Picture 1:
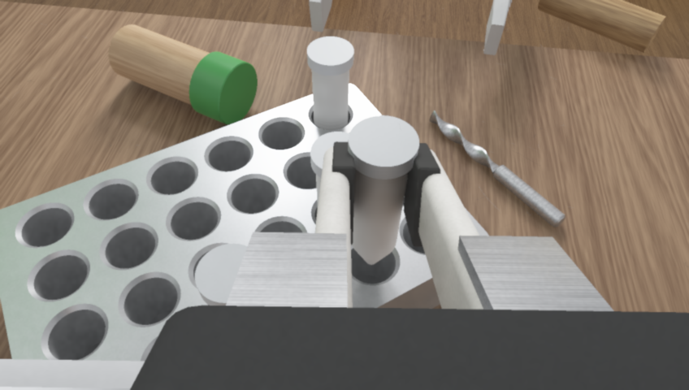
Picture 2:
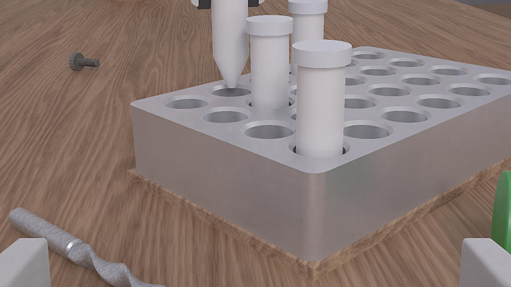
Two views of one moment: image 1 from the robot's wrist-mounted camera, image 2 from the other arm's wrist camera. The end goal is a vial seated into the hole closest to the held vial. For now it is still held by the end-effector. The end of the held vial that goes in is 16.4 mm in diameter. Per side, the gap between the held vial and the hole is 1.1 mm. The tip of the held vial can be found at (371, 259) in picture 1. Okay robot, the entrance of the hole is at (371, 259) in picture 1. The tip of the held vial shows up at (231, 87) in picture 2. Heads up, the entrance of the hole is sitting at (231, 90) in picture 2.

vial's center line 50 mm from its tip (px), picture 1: (380, 173)
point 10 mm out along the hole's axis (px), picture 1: (373, 245)
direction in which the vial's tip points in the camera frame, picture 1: [-0.01, 0.62, 0.79]
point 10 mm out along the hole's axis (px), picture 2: (230, 69)
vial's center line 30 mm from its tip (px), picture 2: (230, 22)
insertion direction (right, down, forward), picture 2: [0.01, 0.94, 0.35]
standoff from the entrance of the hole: 1.3 mm
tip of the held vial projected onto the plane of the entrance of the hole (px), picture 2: (231, 89)
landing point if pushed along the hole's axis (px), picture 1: (371, 261)
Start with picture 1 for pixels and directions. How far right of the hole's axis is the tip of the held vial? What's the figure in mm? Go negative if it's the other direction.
-0.1
